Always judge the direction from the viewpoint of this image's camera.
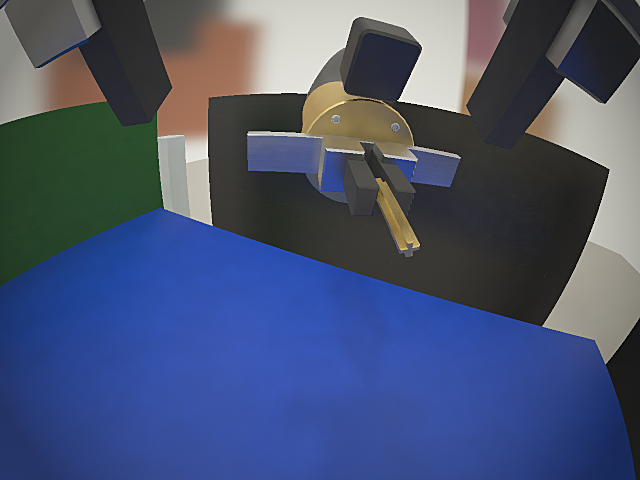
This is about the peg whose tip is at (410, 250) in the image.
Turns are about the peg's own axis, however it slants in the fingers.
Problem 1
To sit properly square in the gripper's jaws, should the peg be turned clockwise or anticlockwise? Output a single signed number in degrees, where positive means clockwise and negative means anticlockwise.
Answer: 17
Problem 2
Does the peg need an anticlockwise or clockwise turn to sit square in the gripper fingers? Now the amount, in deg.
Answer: 17° clockwise
